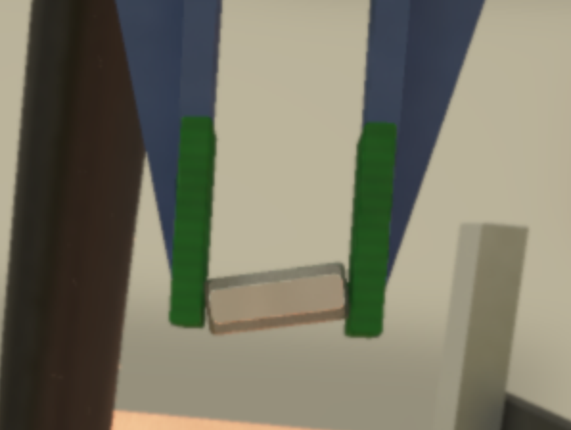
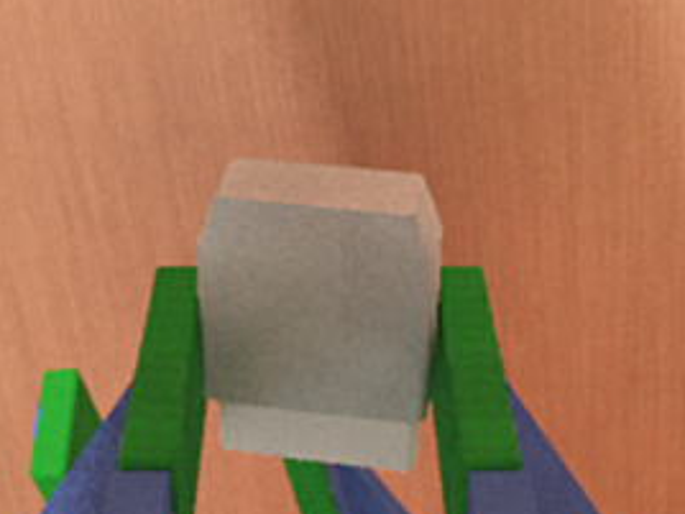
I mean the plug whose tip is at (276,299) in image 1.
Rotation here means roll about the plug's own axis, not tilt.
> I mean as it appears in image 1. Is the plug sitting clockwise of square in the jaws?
No

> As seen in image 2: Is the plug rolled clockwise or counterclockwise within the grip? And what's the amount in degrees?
Clockwise, 10°
